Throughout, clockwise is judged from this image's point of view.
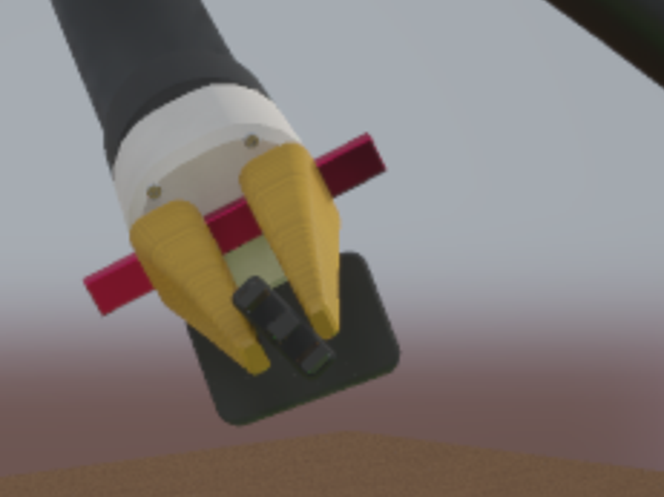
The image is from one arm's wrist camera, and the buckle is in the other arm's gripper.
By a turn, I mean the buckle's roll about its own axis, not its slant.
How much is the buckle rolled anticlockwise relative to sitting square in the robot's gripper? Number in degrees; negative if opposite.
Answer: 17
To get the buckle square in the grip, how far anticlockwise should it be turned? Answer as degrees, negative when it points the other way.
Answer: -17
